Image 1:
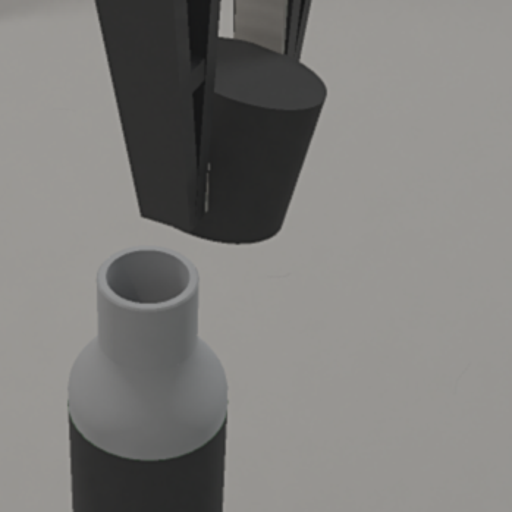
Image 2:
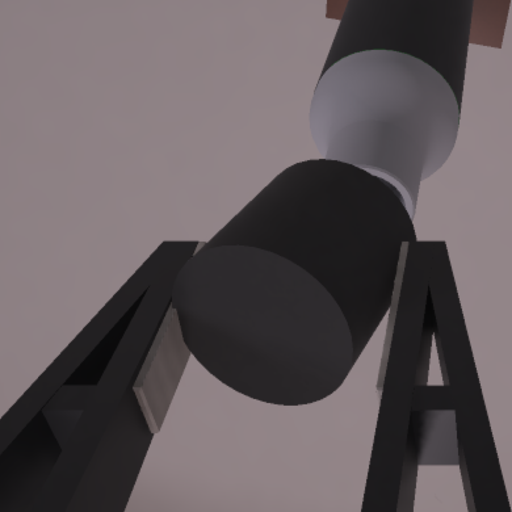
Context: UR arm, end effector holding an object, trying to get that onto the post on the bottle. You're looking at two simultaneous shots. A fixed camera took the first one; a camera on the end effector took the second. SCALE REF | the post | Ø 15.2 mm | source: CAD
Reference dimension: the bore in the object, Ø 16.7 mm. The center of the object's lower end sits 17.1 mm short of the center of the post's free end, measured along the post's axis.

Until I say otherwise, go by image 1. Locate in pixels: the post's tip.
(147, 276)

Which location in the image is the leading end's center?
(208, 203)

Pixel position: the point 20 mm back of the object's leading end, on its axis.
(248, 75)

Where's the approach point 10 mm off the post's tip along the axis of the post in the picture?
(147, 222)

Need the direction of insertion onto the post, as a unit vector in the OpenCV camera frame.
[0.04, 0.82, 0.57]

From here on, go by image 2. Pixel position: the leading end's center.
(339, 232)

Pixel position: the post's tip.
(364, 206)

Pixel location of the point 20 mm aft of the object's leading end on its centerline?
(263, 326)

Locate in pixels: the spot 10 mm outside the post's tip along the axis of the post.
(353, 251)

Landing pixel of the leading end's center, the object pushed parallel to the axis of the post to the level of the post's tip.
(360, 154)

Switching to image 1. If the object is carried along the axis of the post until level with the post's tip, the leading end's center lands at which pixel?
(205, 298)

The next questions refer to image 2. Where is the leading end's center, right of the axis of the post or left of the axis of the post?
left

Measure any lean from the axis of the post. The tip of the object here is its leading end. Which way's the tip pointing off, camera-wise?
Away from the camera.

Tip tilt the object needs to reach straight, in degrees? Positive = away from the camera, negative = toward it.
-4.9°

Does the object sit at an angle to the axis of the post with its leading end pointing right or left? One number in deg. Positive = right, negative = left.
15.1

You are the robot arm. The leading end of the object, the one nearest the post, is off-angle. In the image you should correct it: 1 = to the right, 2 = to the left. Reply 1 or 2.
2

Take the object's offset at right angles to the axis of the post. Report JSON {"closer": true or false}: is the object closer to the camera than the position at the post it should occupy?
{"closer": true}

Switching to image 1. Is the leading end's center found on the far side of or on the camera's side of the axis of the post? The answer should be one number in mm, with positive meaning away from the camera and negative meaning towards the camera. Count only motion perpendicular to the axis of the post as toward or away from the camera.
-4.6

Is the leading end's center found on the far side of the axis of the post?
no

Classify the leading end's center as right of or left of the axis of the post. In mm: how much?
right, 8.5 mm

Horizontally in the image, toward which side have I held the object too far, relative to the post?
The right.
